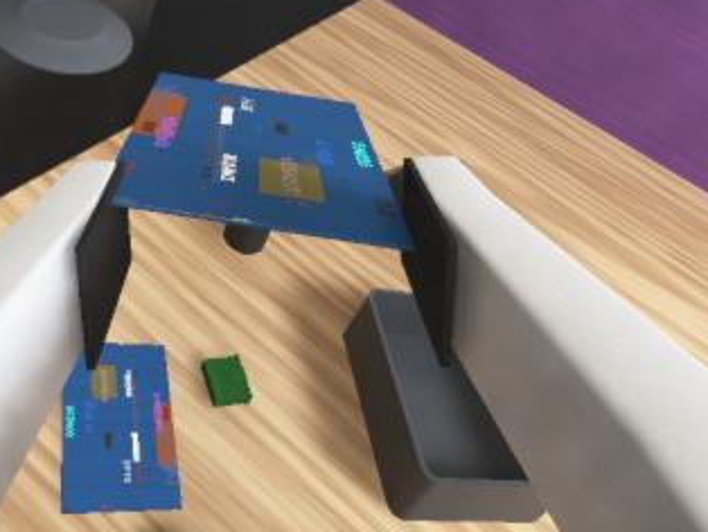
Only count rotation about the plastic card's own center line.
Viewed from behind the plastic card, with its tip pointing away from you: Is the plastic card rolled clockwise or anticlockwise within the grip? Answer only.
Clockwise

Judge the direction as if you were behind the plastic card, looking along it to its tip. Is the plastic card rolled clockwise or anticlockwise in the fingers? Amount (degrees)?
Clockwise, 10°

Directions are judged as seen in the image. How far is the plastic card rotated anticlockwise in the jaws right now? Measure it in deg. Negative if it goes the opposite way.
-10

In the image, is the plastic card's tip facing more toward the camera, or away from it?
Away
